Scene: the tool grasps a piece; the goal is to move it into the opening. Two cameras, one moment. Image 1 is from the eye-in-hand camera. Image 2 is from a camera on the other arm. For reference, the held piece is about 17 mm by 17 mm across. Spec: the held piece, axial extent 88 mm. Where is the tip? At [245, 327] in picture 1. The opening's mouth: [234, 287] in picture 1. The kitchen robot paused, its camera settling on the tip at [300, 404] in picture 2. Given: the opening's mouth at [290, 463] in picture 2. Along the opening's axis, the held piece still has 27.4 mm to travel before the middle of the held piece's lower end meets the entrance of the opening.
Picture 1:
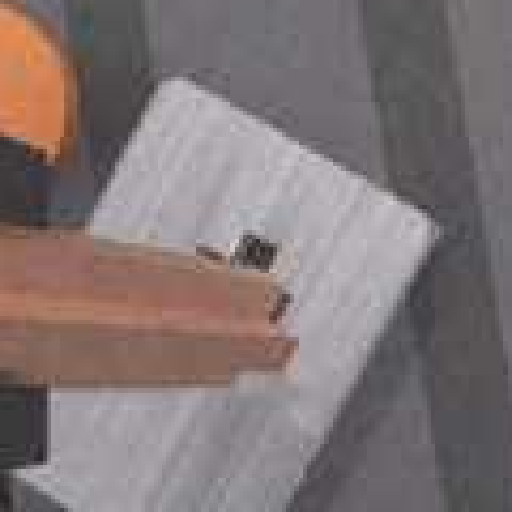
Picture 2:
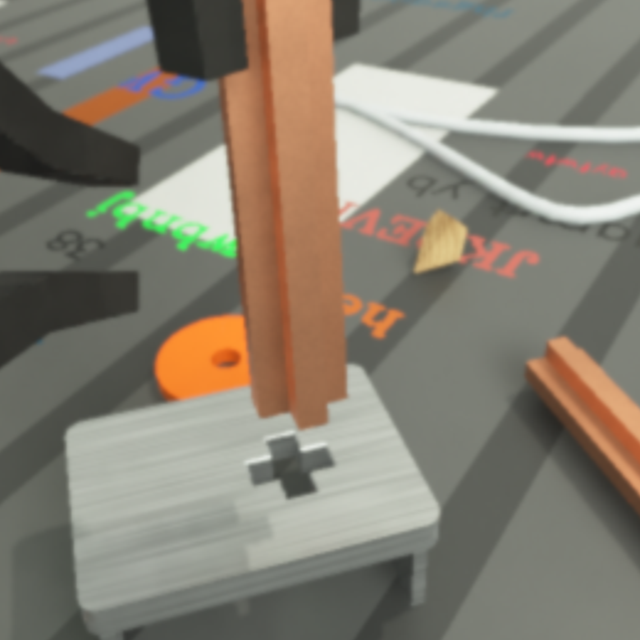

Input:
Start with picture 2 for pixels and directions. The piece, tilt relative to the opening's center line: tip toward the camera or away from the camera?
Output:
Toward
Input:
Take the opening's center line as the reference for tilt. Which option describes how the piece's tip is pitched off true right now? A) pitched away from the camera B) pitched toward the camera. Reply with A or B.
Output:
B
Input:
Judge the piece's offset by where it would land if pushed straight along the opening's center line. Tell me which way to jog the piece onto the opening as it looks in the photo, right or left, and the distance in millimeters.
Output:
Left, 2.6 millimeters
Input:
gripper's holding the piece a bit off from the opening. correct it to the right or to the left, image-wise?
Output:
to the left
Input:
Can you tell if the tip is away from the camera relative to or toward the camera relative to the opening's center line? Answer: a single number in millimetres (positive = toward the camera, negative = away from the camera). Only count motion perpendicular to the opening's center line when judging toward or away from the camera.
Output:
+11.3
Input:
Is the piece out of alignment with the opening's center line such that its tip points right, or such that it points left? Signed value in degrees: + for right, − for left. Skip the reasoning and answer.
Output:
+0.9
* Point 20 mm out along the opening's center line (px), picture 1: [195, 287]
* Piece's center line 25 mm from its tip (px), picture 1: [175, 321]
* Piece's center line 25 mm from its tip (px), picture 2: [291, 287]
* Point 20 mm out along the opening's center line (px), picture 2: [285, 393]
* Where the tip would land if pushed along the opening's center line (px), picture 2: [305, 504]
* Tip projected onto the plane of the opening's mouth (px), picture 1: [294, 323]
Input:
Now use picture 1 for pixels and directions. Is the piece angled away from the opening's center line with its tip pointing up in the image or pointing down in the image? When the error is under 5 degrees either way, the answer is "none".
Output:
none
